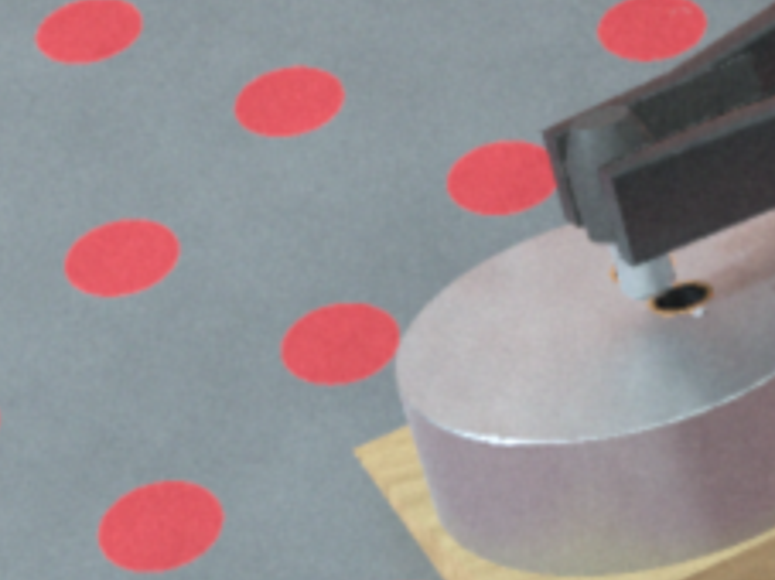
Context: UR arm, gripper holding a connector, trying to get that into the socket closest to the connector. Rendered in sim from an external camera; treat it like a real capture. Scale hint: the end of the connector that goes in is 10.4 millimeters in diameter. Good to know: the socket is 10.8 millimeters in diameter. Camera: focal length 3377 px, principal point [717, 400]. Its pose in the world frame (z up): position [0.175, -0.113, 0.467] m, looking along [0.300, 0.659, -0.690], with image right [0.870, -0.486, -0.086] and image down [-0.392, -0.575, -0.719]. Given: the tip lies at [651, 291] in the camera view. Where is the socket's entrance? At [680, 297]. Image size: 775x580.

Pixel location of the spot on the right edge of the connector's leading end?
[670, 286]
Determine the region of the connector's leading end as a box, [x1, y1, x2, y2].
[633, 283, 670, 300]
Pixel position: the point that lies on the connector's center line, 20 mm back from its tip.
[622, 194]
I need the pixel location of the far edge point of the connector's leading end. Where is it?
[650, 285]
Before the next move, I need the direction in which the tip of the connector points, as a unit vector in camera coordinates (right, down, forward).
[0.26, 0.88, 0.39]
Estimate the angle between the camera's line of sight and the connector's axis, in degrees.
69.3
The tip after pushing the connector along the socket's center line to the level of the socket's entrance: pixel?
[656, 309]
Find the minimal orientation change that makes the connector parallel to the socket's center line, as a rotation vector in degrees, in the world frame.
[7, 0, 0]
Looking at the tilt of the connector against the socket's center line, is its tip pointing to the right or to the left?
right
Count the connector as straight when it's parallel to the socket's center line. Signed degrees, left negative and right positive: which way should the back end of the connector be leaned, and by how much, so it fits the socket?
+2.1°
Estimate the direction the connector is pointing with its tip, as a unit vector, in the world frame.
[0.00, -0.38, -0.93]
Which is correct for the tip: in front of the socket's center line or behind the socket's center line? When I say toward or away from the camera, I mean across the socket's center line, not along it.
in front
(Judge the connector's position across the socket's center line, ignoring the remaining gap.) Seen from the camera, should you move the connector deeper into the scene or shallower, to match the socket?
Deeper
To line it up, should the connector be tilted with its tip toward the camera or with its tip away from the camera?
Tilt it 6.7° with its tip away from the camera.
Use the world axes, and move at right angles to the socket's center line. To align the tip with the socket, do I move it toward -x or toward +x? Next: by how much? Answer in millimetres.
5 mm +x
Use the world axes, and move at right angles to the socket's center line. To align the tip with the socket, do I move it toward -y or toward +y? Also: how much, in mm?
0 mm
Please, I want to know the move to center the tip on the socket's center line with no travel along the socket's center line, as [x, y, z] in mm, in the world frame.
[5.5, 0.4, -0.1]
